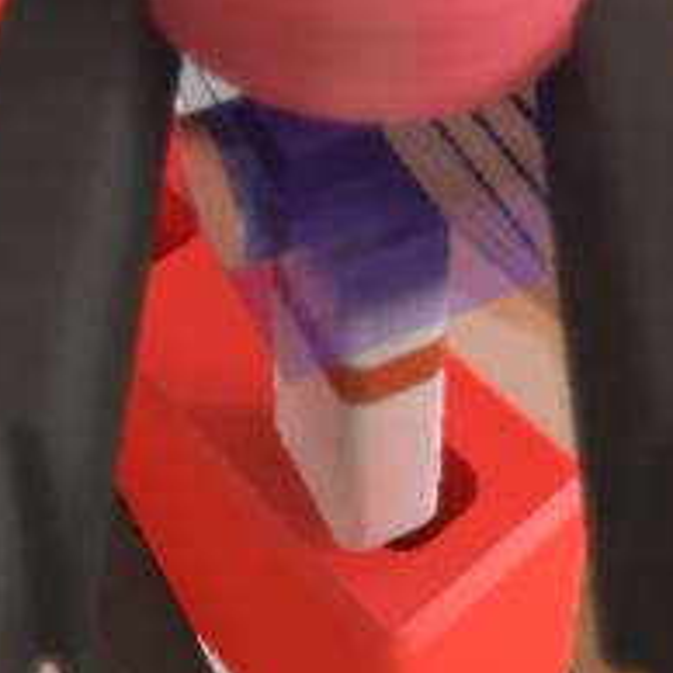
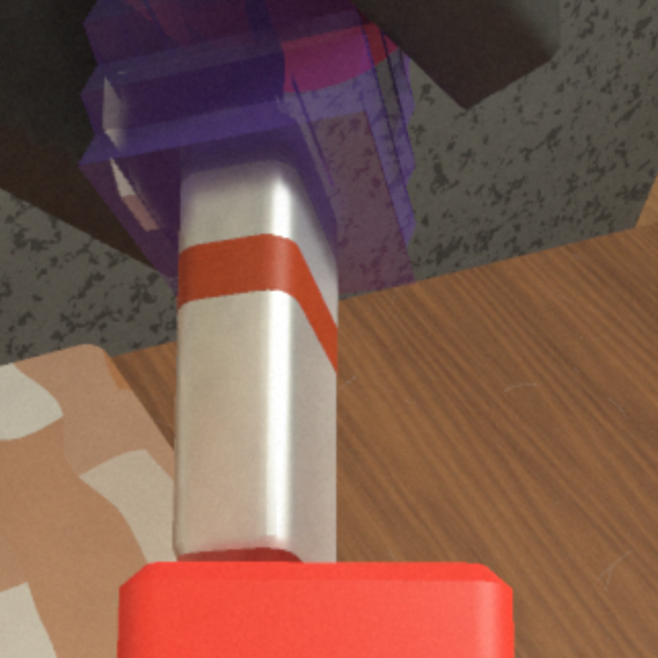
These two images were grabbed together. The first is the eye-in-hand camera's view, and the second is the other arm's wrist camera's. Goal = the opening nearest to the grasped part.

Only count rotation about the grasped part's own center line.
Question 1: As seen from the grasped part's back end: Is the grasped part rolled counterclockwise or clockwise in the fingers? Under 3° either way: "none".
Counterclockwise

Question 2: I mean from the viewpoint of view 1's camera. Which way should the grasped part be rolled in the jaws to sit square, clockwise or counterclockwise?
Clockwise
